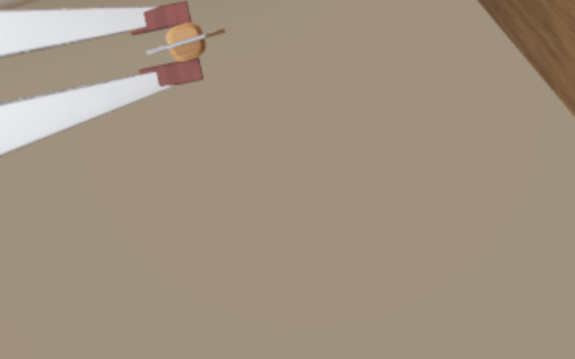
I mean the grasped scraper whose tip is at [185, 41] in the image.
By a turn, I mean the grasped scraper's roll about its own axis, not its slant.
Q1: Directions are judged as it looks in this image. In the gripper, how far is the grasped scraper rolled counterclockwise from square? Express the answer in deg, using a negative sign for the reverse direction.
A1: 5

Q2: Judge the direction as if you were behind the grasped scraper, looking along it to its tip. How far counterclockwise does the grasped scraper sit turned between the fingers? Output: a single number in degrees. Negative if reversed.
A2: -5

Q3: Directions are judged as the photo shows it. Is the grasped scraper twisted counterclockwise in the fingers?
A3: Yes
